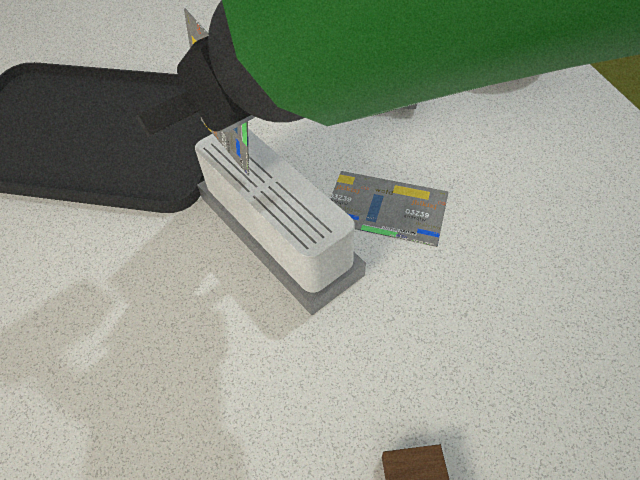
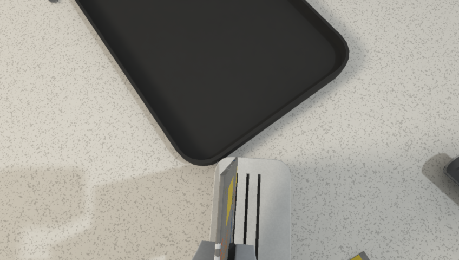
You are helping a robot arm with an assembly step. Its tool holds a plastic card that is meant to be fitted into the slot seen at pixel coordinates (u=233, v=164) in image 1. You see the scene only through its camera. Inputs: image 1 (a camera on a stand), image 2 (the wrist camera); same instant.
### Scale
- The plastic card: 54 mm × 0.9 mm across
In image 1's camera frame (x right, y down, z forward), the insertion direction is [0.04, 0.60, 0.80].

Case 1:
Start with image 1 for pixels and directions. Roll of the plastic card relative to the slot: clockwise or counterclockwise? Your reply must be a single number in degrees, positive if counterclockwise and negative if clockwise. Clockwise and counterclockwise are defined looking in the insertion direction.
-1
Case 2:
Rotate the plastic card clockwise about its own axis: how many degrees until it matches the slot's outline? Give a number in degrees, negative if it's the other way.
-1
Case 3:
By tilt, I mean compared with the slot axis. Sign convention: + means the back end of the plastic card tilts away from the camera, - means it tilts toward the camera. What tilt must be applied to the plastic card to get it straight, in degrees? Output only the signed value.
+12
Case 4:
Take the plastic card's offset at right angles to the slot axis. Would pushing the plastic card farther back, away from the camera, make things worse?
Yes
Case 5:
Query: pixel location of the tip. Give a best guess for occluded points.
(224, 147)
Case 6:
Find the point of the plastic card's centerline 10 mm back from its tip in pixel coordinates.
(223, 137)
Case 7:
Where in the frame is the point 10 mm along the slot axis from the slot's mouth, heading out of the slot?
(230, 153)
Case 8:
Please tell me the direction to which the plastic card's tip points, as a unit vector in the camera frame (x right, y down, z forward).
[-0.11, 0.45, 0.89]
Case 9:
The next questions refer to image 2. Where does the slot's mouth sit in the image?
(233, 227)
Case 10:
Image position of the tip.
(233, 214)
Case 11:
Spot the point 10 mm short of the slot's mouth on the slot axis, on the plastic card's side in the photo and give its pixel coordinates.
(232, 228)
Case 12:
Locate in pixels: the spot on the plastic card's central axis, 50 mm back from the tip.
(226, 256)
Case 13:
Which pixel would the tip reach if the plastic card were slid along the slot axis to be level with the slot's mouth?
(234, 214)
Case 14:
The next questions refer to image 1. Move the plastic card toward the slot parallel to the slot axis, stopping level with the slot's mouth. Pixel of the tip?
(227, 159)
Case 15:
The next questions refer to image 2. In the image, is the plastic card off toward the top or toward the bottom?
Top
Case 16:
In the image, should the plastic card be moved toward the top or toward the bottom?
Bottom
